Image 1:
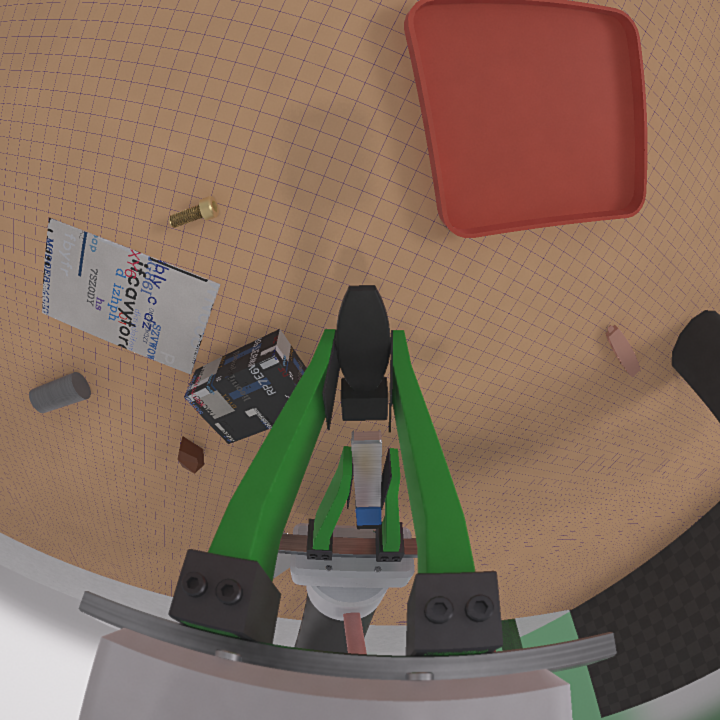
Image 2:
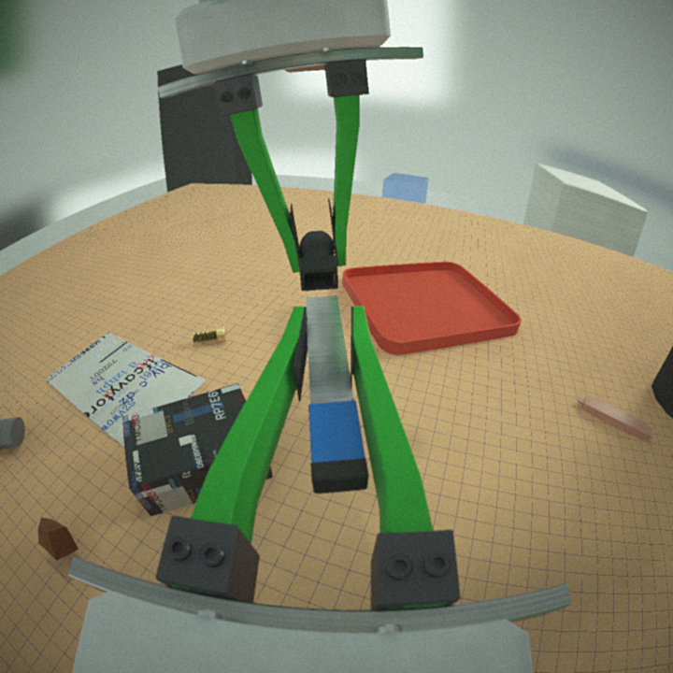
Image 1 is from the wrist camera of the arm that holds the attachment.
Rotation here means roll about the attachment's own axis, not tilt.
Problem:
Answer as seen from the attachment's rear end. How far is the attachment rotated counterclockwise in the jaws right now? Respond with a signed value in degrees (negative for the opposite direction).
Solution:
5
